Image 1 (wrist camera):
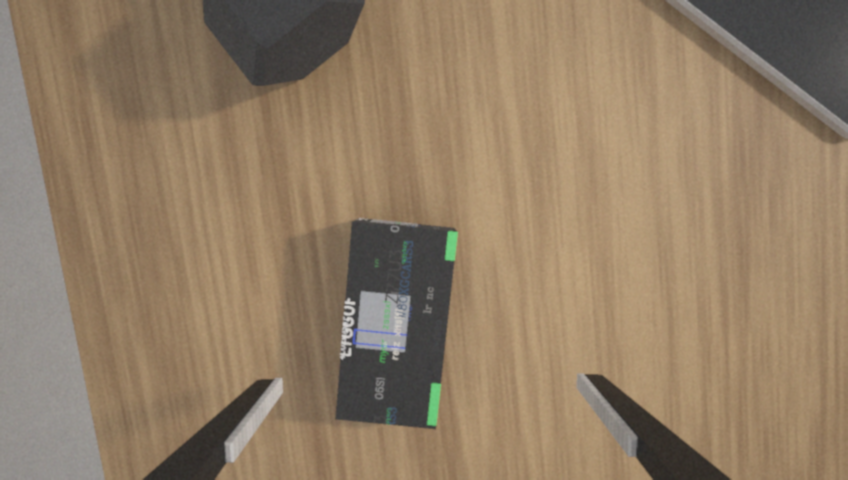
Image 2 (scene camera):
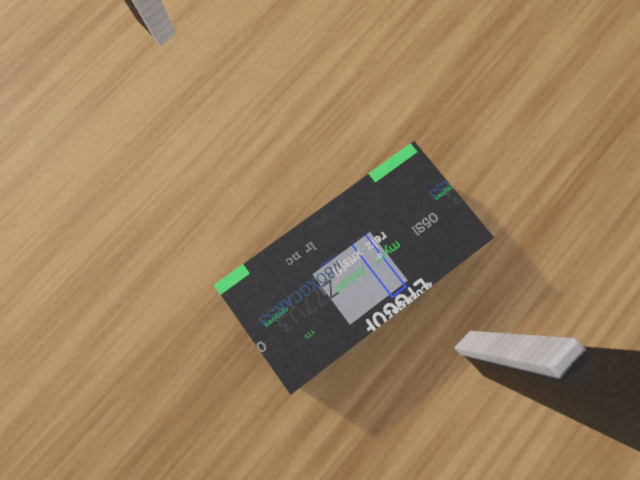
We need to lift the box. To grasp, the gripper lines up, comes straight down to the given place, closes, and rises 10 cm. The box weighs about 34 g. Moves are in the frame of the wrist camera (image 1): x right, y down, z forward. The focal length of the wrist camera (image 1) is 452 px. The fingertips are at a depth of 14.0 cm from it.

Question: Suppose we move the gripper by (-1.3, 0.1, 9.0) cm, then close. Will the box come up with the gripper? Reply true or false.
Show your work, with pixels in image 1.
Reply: Open fingertips: (311, 329) and (490, 327)
Their height above the table: 1.9 cm
Way in: clear.
The fingers overlap it by 0.7 cm from their tips.
Width at the pads: 5.1 cm
Once gripped, the pads press on it about 5° from head-on.
Weight: about 34 g
Center of mass: (396, 320), 0.3 cm horizontally from the middle of where it's gripped
The pads can hold that.
Answer: true
